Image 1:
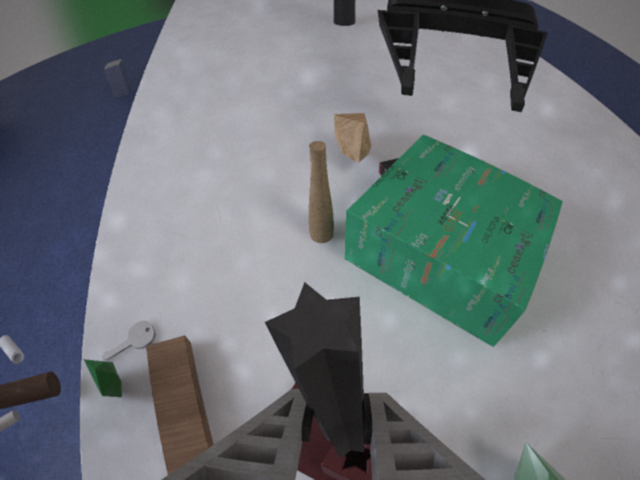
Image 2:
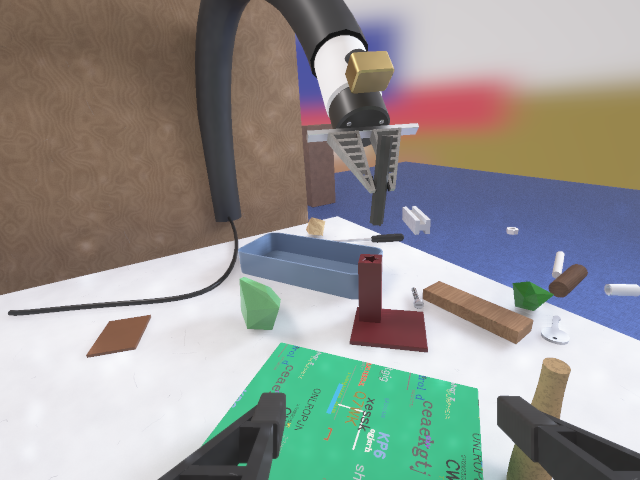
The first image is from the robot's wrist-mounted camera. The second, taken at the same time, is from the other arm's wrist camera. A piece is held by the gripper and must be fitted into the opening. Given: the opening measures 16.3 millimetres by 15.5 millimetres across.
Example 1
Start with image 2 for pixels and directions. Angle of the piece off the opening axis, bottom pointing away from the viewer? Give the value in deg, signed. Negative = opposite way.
0
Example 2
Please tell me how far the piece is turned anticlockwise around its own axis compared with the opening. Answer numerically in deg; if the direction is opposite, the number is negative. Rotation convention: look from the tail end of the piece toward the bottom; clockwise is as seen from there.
+25
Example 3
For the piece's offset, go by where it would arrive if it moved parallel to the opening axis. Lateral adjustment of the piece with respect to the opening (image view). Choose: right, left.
Left
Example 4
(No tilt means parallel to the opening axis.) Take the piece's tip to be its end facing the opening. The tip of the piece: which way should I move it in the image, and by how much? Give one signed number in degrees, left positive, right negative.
-5°
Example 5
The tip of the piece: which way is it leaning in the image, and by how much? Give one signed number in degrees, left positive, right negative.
5°
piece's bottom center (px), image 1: (347, 439)
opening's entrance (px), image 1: (357, 455)
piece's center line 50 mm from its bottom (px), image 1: (335, 397)
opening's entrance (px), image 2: (370, 258)
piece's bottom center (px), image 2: (376, 224)
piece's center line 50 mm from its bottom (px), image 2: (381, 172)
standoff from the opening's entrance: 3.68 cm
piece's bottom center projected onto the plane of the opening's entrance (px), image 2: (376, 258)
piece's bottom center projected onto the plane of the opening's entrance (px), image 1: (344, 451)
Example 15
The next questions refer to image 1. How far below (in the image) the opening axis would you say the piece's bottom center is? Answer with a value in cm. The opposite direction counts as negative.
-0.19
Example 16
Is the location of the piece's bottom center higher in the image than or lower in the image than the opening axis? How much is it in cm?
higher, 0.19 cm
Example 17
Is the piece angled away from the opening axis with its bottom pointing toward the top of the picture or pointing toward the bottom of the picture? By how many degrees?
down, 2°
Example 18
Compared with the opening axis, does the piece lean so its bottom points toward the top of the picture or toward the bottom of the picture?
down
